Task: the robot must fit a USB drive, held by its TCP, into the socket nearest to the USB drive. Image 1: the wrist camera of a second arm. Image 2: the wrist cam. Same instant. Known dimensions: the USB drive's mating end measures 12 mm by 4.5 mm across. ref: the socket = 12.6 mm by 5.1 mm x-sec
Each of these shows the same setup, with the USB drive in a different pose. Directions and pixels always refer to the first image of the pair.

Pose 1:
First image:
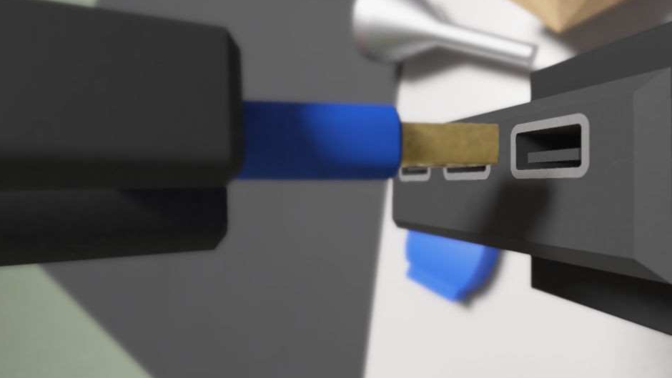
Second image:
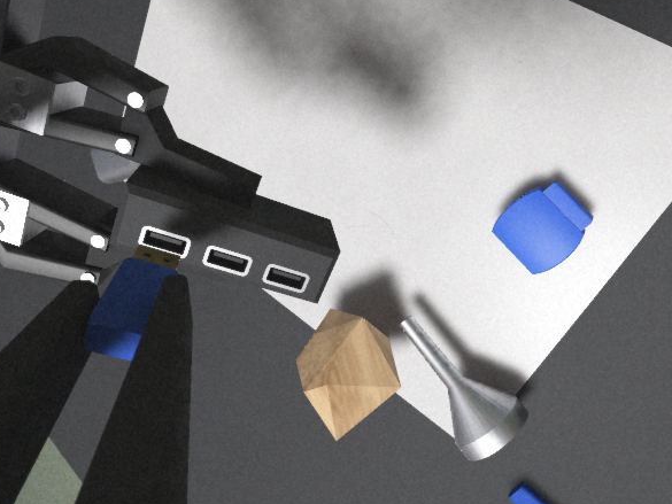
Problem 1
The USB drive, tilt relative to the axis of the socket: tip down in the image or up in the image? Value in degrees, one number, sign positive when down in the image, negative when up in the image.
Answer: -0.2
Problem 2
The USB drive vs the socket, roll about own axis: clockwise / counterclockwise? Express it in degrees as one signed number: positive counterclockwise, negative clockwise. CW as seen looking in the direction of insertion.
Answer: 0.0
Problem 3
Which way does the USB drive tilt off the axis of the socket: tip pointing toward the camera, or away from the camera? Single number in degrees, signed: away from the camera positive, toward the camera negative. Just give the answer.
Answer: 0.0
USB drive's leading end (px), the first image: (471, 147)

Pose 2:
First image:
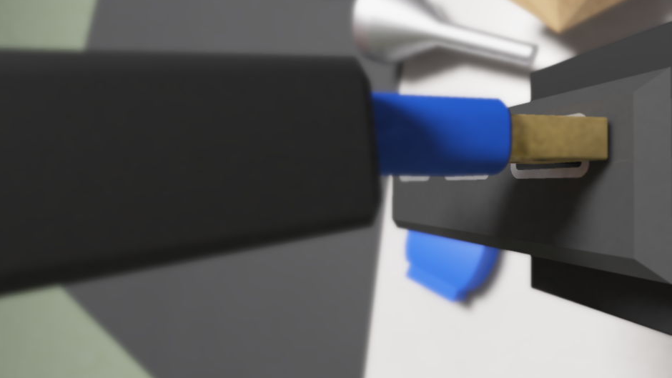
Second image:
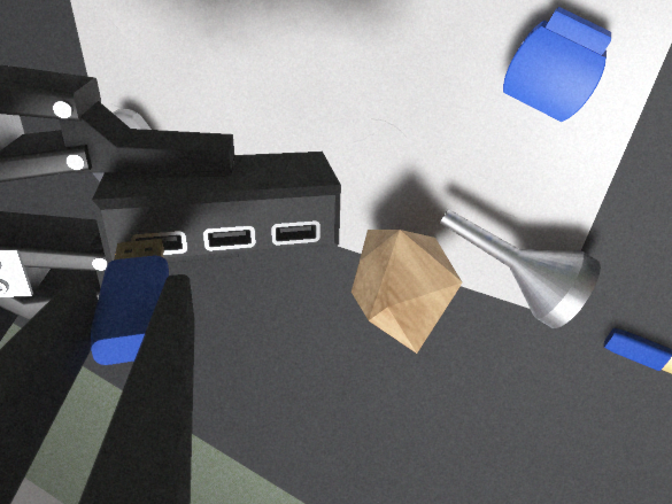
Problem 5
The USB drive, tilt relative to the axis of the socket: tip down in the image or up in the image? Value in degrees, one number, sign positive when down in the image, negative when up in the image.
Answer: -0.1
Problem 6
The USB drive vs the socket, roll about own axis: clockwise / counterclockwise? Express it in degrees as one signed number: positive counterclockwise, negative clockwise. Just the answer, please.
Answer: 0.0
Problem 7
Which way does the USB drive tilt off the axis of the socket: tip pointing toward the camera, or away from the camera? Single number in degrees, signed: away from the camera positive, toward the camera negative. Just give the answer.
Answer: -2.3
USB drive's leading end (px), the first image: (571, 142)
